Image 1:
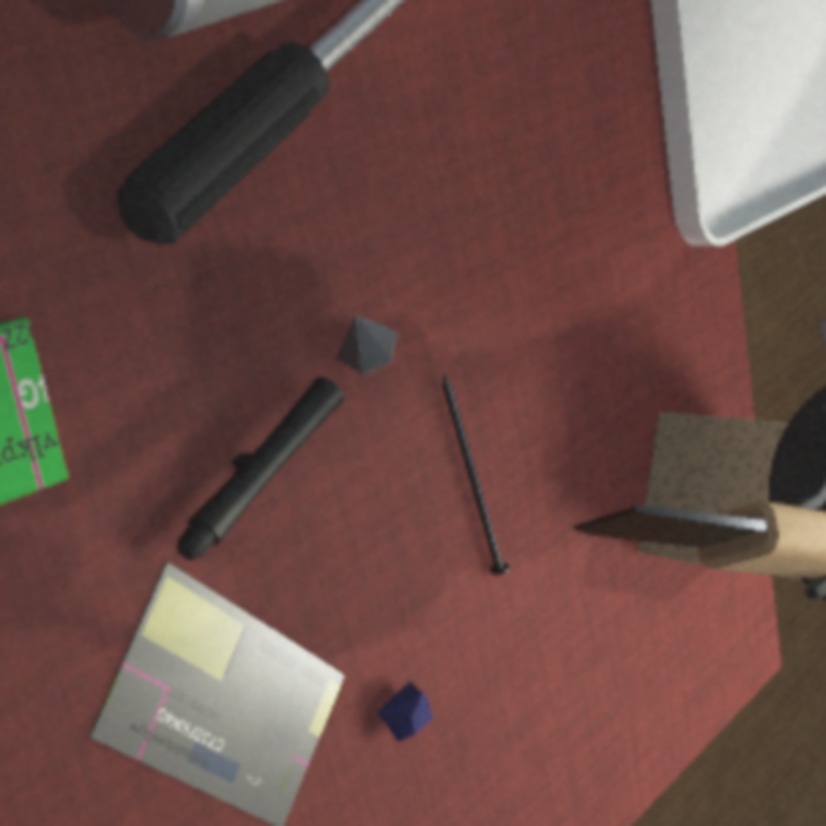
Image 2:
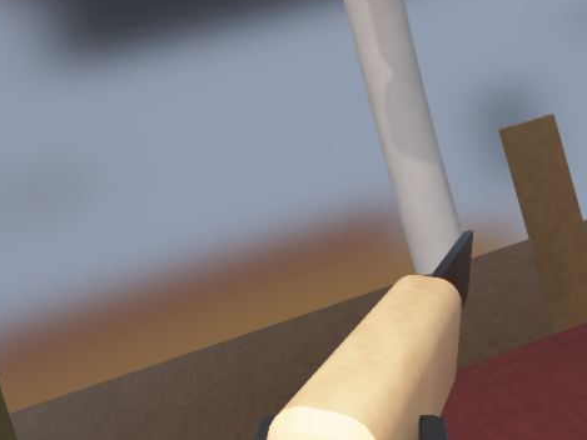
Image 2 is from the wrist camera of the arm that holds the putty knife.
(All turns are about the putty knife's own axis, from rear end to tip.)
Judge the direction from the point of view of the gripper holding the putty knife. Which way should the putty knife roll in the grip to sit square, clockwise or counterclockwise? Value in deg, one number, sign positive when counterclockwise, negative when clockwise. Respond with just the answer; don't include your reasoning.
3.8
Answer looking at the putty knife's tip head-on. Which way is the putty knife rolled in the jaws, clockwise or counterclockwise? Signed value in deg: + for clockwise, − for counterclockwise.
-3.8
